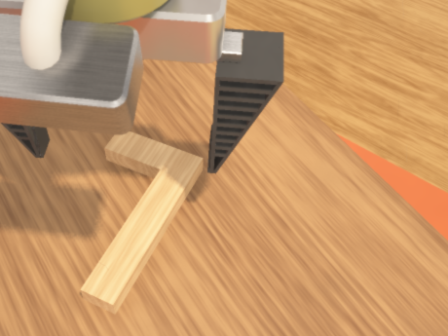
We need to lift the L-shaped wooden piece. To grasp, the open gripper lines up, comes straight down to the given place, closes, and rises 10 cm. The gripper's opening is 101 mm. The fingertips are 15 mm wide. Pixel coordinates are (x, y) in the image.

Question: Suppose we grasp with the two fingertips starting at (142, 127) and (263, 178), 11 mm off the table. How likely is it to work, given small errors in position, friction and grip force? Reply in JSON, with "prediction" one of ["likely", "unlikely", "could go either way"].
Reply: {"prediction": "unlikely"}
